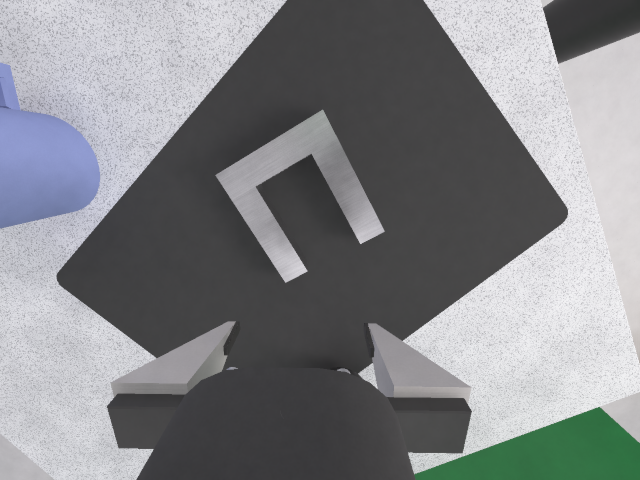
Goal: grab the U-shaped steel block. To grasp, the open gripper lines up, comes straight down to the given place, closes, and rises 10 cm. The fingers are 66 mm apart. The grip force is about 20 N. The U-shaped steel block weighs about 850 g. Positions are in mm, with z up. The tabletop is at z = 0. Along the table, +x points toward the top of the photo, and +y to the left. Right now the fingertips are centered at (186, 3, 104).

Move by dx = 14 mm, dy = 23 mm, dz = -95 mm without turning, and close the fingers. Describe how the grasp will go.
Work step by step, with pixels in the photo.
Open fingertips: (244, 245) and (321, 246)
Their height above the table: 9 mm
Way in: clear.
The fingers overlap it by 11 mm from their tips.
Width at the pads: 27 mm
Once gripped, the pads press on it about 30° from head-on.
Weight: about 850 g
Center of mass: (298, 193), 47 mm horizontally from the middle of where it's gripped
That's more twist than the pads can resist.
Answer: It swings in the fingers, since they grip too far from its center of mass.

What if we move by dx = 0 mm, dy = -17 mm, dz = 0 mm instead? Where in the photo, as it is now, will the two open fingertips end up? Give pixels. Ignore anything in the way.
(272, 325) and (395, 326)

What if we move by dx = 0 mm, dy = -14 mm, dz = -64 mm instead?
(282, 275) and (370, 276)

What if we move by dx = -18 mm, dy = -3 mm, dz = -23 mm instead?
(257, 328) and (361, 329)

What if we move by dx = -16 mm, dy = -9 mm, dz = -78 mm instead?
(280, 286) and (360, 287)
